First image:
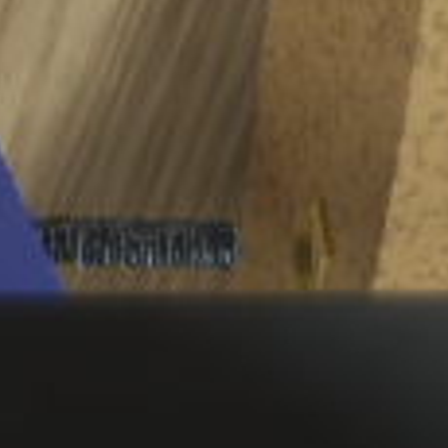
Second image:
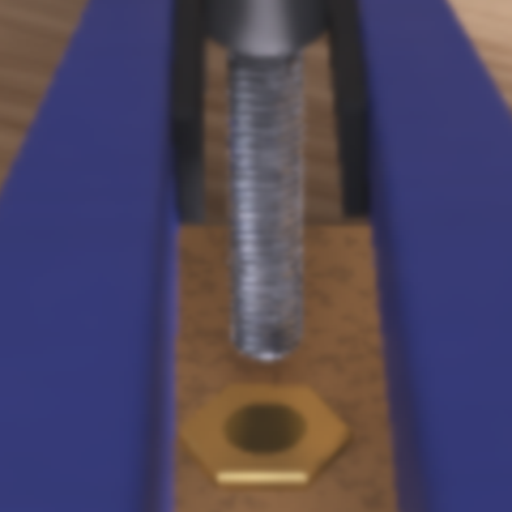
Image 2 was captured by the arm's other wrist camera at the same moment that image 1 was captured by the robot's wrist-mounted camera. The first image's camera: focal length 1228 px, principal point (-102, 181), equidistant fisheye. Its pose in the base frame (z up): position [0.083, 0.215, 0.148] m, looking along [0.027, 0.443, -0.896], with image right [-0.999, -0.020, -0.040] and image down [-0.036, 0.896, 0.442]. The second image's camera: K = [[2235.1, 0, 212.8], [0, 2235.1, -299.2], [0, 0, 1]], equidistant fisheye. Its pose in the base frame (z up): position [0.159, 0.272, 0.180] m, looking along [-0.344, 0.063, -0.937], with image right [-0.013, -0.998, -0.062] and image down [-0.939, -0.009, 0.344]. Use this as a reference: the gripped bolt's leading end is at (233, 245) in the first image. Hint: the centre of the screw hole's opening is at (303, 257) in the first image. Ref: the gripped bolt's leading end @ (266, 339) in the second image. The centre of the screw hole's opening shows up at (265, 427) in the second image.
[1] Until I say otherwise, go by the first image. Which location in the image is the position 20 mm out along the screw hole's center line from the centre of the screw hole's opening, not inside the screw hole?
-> (123, 256)
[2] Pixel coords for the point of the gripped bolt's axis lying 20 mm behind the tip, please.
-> (52, 240)
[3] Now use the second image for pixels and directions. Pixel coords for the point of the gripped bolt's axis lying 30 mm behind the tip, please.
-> (264, 15)
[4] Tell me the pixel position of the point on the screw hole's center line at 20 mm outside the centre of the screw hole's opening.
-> (258, 227)
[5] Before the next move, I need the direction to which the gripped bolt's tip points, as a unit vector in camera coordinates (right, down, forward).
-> [0.02, 0.94, 0.34]
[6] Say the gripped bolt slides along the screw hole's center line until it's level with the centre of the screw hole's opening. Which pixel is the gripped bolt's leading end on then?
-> (268, 412)
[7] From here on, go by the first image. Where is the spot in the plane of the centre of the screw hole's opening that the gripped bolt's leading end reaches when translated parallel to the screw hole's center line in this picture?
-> (298, 245)
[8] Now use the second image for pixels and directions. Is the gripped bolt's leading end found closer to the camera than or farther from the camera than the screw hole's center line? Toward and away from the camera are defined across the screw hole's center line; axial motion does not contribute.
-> Farther
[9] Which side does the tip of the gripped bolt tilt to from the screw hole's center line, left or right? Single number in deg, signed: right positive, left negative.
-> -1
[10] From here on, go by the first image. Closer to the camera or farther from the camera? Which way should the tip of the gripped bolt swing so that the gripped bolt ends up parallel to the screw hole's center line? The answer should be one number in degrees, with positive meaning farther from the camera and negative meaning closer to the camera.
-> -1
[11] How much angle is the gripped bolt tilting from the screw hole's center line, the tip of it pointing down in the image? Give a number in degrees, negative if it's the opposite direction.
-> 1
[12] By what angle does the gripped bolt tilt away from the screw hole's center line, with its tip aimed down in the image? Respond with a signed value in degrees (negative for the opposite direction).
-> 1
